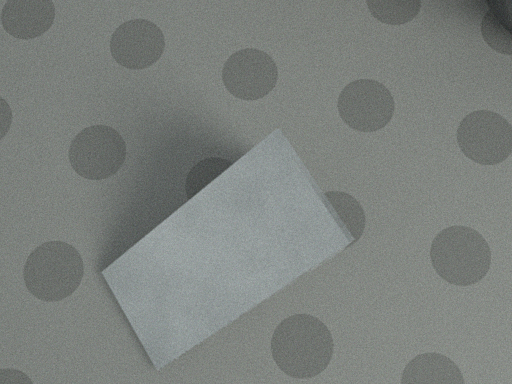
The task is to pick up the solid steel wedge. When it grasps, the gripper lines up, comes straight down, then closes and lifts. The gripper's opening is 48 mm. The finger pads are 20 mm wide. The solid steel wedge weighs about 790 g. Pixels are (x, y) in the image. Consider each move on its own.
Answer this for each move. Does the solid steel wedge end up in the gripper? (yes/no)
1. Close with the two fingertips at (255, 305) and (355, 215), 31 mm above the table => no
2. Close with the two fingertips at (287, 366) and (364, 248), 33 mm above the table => no
